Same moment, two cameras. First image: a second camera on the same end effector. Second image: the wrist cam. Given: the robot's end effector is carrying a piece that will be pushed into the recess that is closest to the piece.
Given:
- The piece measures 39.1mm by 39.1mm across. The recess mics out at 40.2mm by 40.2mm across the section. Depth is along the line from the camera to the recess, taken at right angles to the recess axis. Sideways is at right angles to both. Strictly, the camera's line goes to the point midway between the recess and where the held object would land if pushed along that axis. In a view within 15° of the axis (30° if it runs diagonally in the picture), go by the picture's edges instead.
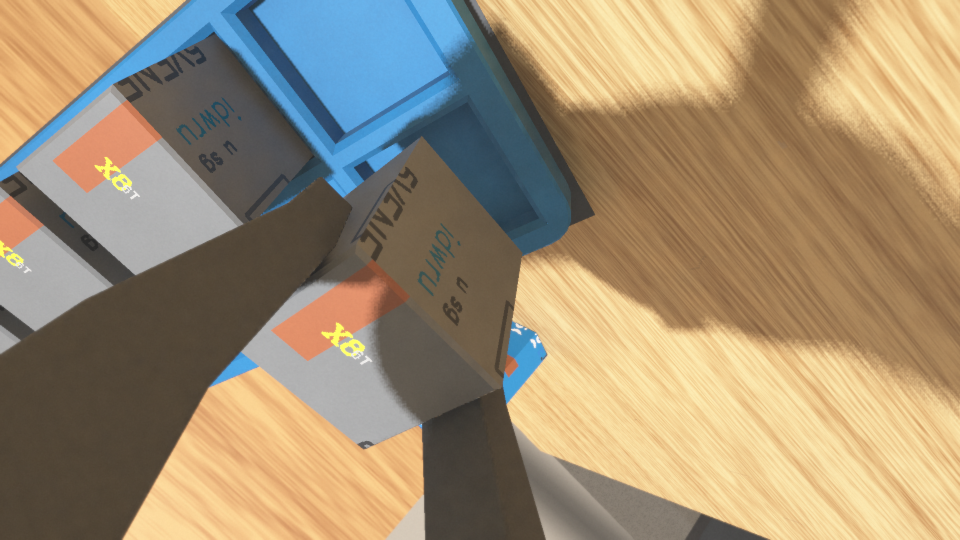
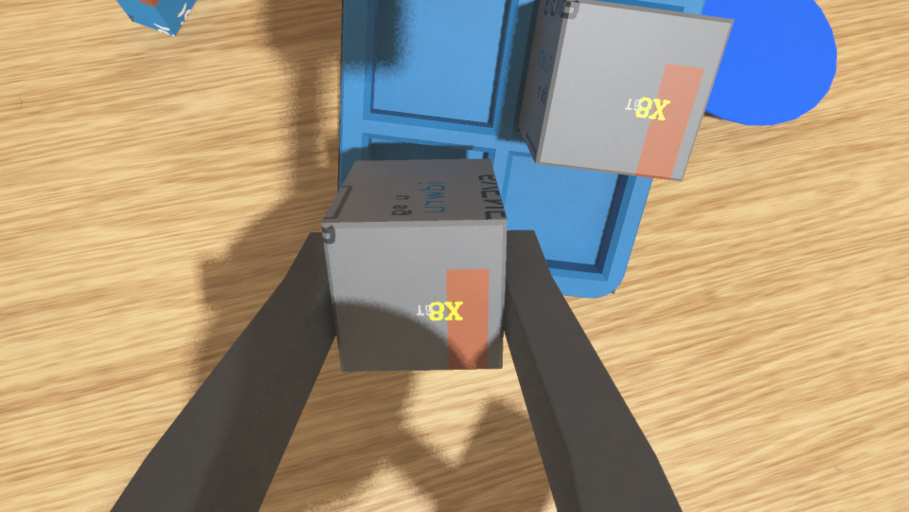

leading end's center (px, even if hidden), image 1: [418, 233]
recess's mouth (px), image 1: [445, 196]
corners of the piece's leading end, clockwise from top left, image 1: [321, 218], [422, 139], [517, 250], [415, 309]
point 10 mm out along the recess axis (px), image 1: [439, 213]
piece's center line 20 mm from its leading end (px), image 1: [398, 278]
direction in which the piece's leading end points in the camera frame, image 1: [0.14, -0.57, 0.81]
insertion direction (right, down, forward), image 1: [0.13, -0.59, 0.80]
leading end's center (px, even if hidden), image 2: [425, 221]
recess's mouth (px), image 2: [423, 203]
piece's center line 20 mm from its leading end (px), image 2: [423, 248]
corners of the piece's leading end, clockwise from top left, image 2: [359, 163], [487, 160], [485, 273], [370, 275]
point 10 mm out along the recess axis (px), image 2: [421, 214]
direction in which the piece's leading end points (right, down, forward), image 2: [-0.01, -0.44, 0.90]
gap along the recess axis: 21.4 mm
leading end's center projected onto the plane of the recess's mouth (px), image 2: [429, 197]
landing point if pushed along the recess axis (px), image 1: [434, 194]
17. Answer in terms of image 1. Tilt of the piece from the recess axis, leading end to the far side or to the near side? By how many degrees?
1° to the far side
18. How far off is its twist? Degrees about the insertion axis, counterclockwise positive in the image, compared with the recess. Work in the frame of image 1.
+8
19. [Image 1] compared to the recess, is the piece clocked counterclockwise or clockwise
counterclockwise
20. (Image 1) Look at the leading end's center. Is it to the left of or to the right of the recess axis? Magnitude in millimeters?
3.1 mm left
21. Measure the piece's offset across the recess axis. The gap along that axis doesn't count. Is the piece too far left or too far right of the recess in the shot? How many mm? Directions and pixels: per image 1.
Left, 3.1 mm
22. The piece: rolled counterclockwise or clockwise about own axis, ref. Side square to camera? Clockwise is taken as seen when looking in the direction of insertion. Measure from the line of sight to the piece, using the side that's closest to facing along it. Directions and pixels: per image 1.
clockwise
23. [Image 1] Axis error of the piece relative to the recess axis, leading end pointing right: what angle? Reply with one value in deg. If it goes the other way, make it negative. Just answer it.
+1
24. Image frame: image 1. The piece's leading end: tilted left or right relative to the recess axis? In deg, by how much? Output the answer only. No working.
1° right
